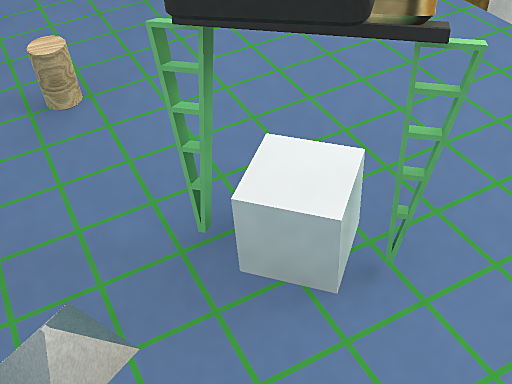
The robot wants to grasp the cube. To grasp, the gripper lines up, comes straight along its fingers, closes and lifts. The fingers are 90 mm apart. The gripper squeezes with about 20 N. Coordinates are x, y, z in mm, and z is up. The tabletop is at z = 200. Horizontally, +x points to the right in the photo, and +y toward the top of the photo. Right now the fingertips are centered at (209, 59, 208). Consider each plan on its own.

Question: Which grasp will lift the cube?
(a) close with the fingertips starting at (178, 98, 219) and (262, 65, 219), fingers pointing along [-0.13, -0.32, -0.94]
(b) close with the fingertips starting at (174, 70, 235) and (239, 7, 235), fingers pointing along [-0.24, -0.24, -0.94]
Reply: (a)

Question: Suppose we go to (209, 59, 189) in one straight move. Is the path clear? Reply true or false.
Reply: false

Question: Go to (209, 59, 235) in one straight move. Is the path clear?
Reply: Yes

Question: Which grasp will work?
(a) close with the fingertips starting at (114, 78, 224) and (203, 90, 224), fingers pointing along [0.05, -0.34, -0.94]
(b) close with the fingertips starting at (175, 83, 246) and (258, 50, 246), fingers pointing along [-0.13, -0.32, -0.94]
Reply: (b)

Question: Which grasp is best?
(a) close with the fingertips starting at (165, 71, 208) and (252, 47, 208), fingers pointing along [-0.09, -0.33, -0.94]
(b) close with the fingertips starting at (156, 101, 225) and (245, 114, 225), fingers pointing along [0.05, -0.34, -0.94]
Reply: (a)

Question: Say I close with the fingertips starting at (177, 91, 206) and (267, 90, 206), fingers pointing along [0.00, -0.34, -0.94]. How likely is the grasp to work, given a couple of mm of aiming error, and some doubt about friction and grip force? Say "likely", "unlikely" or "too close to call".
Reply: unlikely

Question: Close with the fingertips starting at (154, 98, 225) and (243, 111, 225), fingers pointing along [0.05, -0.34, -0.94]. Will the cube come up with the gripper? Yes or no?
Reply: No

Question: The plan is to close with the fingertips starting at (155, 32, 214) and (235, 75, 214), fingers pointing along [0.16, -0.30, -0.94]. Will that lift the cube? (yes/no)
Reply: no

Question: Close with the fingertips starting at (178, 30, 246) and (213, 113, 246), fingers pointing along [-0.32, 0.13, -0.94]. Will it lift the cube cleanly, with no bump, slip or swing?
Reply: Yes

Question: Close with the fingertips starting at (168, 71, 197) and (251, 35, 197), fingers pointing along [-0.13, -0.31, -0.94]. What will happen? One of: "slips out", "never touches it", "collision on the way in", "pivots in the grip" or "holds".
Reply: collision on the way in
